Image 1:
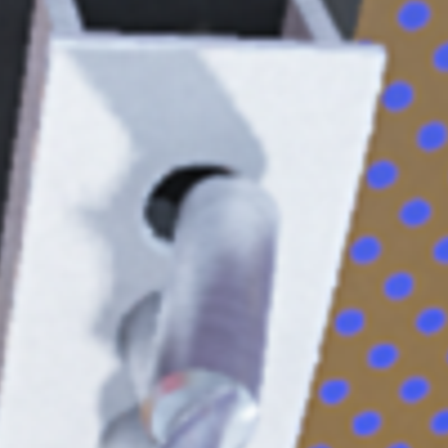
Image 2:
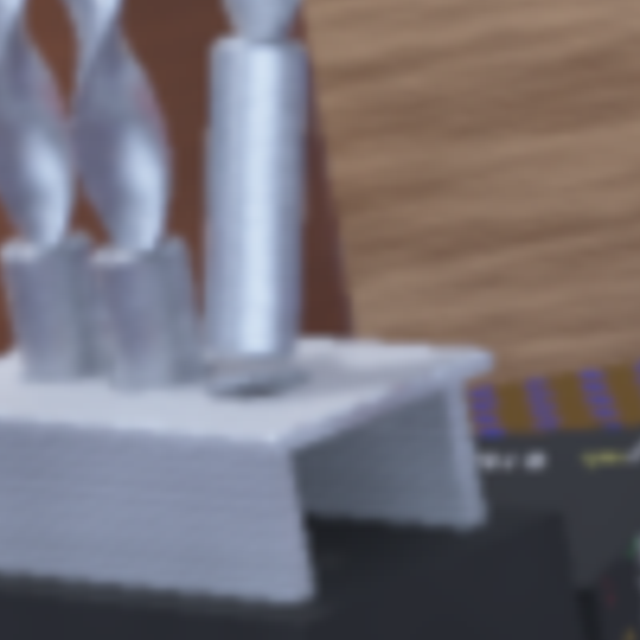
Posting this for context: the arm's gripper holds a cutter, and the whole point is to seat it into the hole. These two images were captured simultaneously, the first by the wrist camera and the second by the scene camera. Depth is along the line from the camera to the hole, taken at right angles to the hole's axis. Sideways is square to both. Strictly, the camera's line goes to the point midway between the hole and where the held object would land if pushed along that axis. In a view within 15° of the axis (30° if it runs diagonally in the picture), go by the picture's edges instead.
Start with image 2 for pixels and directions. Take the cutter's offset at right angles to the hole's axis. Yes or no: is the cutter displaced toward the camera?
Yes
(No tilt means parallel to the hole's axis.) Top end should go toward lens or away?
toward
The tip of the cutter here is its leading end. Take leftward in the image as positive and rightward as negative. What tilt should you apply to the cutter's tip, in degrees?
-12°
